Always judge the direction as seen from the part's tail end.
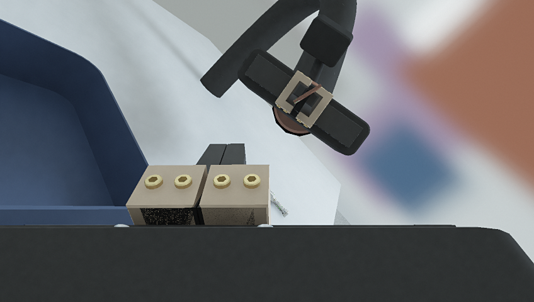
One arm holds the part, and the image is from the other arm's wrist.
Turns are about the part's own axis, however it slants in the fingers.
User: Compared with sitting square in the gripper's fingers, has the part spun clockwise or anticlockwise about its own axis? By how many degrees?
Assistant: Anticlockwise, 24°

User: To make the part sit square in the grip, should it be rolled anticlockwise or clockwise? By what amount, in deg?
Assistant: Clockwise, 24°

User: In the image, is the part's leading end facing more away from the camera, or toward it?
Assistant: Toward
